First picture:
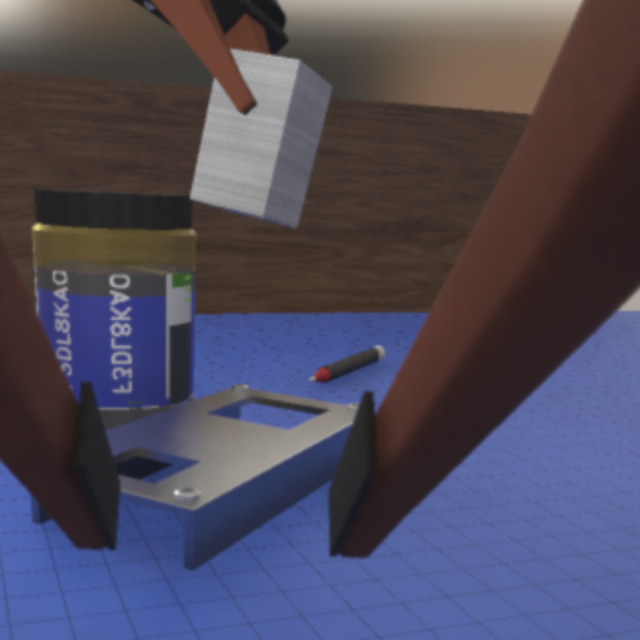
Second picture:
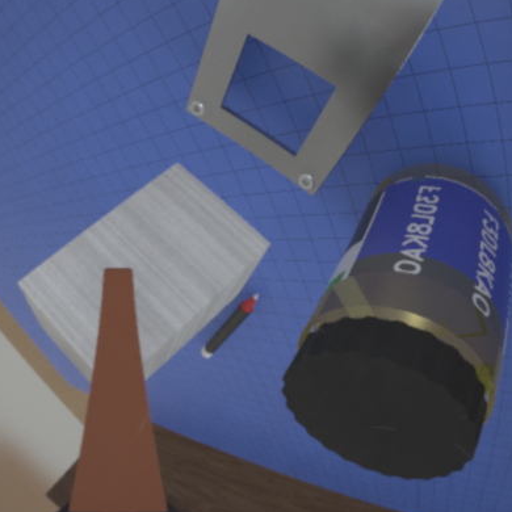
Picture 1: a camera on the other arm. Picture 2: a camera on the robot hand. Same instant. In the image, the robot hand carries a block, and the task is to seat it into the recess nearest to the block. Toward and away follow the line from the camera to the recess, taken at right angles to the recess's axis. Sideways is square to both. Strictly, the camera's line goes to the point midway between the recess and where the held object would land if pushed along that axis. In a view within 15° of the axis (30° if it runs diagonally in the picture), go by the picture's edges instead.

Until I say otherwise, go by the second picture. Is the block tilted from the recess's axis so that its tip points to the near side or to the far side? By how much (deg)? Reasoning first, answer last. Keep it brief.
If it were straight, the block would be seen about 52° from end-on
It's seen about 61° from end-on
Its back end leans 61 - 52 = 9° to the far side, so its tip points to the near side
So: 9° to the near side
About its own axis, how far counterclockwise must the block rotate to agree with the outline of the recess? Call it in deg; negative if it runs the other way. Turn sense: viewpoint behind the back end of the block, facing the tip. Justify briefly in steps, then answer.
Across its tip, its midline runs from [171, 196] to [253, 271]
Matched to the recess, that would run from [171, 195] to [252, 272]
So it's rolled about 2° counterclockwise
So: -2
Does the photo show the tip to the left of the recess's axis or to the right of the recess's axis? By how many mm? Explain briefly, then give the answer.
Tip at [211, 232], recess at [273, 97]
Gap along the axis ≈ 66.6 mm
Pushed straight in, it lands at [306, 120]
Its miss has a component of 39.8 px right
Scale that way ≈ 2.9 px/mm
Offset = 39.8 / 2.9 = 13.7 mm
So: 13.7 mm right
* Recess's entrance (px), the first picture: [268, 411]
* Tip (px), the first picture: [244, 213]
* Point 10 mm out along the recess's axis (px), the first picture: [270, 384]
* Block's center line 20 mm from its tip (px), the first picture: [259, 150]
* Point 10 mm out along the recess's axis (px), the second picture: [262, 108]
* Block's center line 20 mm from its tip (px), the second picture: [152, 282]
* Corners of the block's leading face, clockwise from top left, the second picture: [177, 162], [270, 243], [238, 293], [166, 224]
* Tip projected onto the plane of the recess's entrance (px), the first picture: [237, 405]
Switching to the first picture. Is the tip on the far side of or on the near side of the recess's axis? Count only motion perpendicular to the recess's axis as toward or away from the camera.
Far side
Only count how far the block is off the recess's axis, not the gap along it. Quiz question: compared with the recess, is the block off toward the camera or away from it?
Away from it
